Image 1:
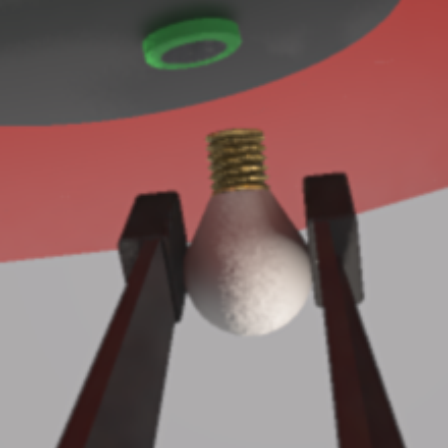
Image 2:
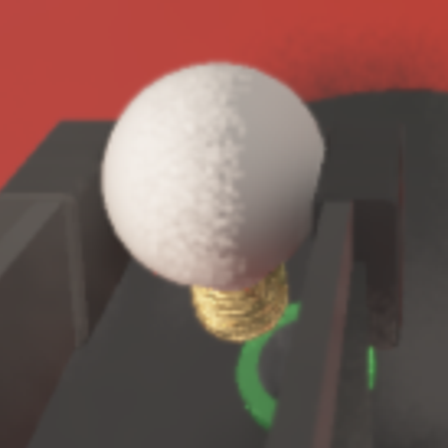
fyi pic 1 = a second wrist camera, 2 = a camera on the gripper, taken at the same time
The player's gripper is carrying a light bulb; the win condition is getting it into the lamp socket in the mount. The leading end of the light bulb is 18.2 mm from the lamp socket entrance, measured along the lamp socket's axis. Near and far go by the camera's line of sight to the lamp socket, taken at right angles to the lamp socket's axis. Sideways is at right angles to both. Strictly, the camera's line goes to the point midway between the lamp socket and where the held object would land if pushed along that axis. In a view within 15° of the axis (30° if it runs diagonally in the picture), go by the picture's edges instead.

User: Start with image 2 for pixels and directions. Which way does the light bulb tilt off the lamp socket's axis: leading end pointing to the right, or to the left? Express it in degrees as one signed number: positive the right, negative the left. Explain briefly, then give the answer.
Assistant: Leading end at (243, 302)
30 mm back along its center line: (213, 156)
If it were straight, that would be at (182, 159)
The difference has a component of 29.8 px to the right
At about 9.22 px/mm, that's 29.8 / 9.22 = 3.2 mm
Its tail end leans asin(3.2 / 30) = 6° that way, so its leading end points to the left
=> -6
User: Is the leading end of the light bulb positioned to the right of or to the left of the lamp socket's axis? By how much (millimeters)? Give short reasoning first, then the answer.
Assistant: Leading end at (243, 302), lamp socket at (304, 360)
Gap along the axis ≈ 18.2 mm
Pushed straight in, it lands at (272, 370)
Its miss has a component of 33.5 px to the left
Scale that way ≈ 7.32 px/mm
Offset = 33.5 / 7.32 = 4.6 mm
=> 4.6 mm left
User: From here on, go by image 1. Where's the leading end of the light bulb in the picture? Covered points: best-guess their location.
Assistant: (234, 134)
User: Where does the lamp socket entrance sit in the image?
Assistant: (194, 52)
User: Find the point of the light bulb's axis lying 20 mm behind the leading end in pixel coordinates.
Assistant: (244, 235)
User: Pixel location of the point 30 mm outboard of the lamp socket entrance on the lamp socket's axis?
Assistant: (225, 198)
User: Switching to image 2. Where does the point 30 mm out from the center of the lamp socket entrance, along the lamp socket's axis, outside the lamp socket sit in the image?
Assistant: (258, 239)
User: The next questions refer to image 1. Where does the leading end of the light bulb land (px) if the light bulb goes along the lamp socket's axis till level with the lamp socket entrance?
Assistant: (215, 45)
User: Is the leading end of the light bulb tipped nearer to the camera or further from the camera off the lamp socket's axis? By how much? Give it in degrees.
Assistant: 1° nearer
